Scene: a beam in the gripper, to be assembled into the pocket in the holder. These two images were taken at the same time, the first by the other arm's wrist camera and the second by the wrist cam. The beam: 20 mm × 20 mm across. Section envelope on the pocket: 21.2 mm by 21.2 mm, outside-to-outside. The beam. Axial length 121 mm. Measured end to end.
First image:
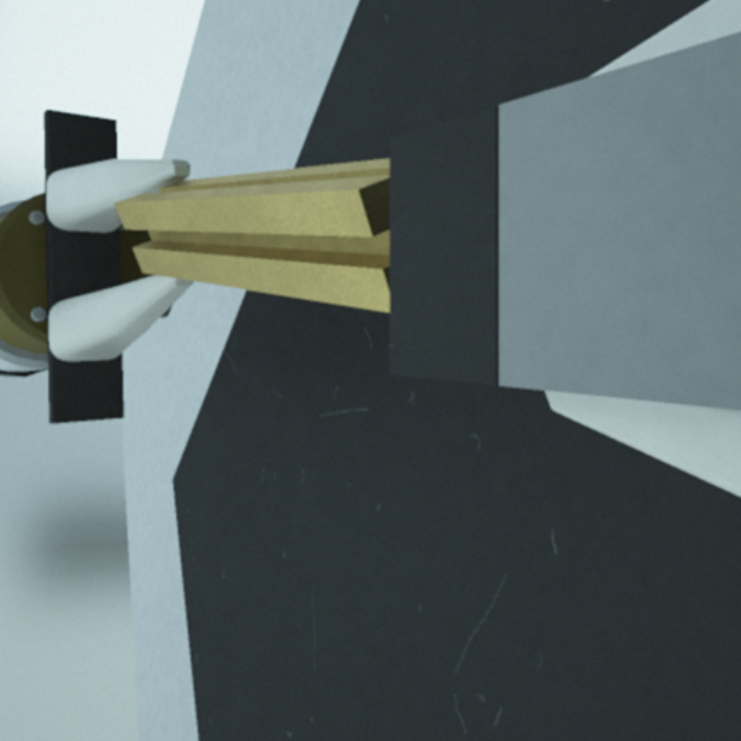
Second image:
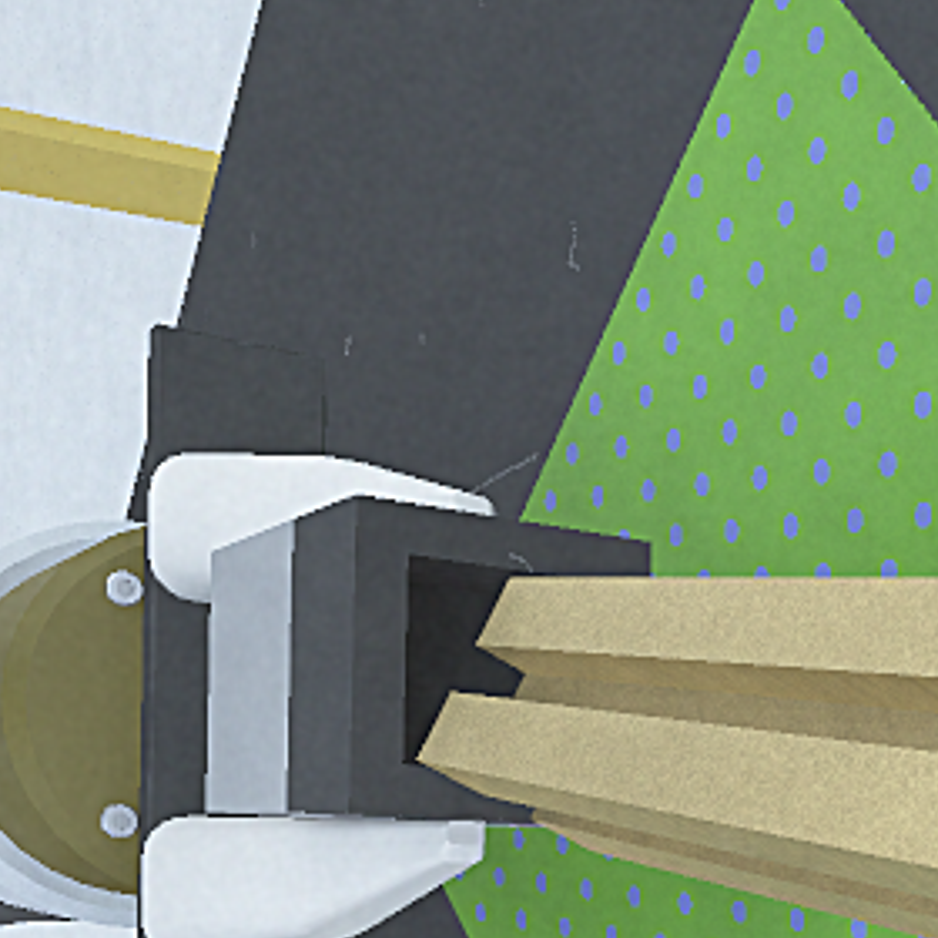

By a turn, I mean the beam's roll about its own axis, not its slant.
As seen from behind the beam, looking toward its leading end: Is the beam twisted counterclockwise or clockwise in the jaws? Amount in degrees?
23 degrees clockwise
